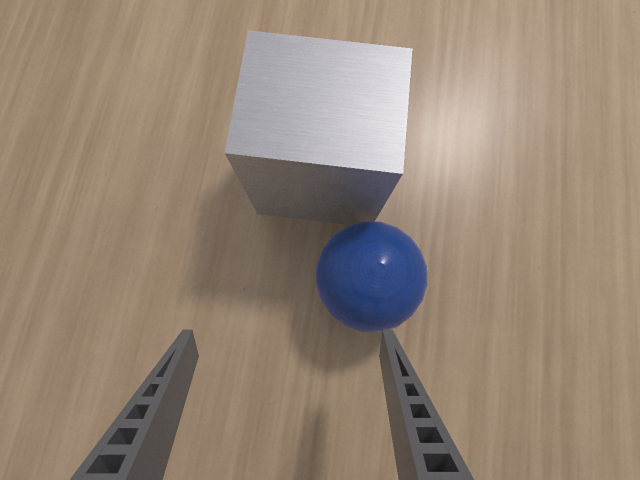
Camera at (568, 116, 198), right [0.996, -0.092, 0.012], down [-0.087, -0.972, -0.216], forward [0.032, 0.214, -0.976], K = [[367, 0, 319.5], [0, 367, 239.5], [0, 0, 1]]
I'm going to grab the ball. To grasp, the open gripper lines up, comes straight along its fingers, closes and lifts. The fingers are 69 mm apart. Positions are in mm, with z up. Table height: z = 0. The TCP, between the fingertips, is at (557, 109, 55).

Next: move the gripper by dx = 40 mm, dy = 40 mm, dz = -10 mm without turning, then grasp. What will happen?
It slips out of the fingers as they lift.

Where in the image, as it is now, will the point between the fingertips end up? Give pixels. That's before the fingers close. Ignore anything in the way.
(377, 236)

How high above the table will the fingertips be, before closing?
45 mm

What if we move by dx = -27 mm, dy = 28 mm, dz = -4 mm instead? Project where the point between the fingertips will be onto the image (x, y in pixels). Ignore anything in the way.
(217, 276)

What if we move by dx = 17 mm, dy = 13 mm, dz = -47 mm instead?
(327, 308)

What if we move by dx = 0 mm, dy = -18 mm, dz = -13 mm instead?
(294, 388)

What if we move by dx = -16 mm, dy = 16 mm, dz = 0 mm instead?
(242, 304)
